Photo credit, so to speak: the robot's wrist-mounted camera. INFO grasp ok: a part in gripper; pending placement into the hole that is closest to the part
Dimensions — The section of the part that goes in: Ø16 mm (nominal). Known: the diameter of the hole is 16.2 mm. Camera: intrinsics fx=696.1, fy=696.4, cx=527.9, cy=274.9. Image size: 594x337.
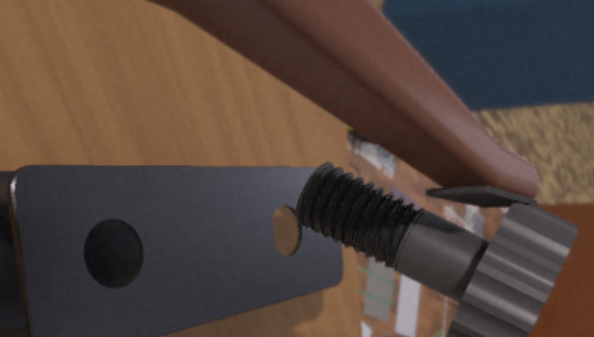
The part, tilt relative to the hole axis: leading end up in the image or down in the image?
Up
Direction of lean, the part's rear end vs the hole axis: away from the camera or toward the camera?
Away
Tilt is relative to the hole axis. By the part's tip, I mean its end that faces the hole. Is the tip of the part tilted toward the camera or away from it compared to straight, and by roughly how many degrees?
Toward the camera, 14.6°
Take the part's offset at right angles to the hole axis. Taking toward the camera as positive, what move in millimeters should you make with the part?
9.2 mm
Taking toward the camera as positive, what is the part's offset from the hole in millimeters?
-9.2 mm
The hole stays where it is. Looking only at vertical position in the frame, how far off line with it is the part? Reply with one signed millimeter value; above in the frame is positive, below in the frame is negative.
+12.6 mm
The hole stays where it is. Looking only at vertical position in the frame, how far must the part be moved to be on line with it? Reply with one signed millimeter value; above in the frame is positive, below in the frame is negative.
-12.6 mm
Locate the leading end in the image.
[313, 192]
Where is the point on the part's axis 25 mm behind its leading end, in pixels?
[413, 242]
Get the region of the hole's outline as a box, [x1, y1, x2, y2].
[83, 218, 143, 288]
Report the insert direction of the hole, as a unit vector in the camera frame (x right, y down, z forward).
[-0.96, 0.00, 0.29]
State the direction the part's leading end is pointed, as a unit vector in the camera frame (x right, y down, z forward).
[-0.90, -0.44, 0.00]
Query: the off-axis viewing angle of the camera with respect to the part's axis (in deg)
71.9°
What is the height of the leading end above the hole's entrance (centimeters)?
4.78 cm
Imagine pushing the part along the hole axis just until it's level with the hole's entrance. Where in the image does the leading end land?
[143, 199]
